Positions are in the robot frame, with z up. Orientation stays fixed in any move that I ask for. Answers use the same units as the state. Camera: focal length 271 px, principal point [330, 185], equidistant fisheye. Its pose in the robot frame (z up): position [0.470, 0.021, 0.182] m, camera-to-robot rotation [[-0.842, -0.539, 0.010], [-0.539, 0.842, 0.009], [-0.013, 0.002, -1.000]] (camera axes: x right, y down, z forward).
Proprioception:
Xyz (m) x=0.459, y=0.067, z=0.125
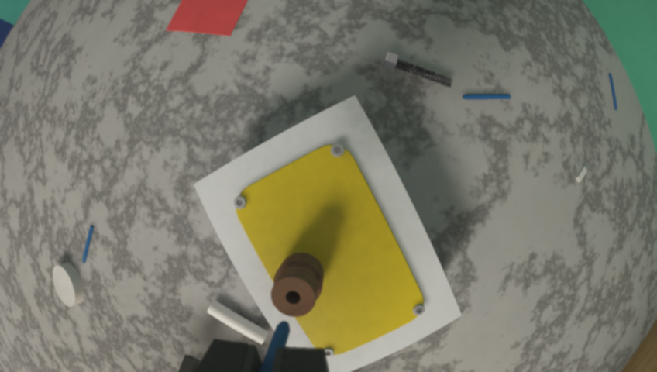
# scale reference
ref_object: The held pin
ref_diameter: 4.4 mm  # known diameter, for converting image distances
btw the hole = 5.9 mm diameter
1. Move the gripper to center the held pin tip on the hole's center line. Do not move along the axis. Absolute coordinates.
x=0.459, y=0.068, z=0.125
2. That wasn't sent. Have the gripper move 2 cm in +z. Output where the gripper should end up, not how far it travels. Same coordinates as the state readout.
x=0.459, y=0.067, z=0.145
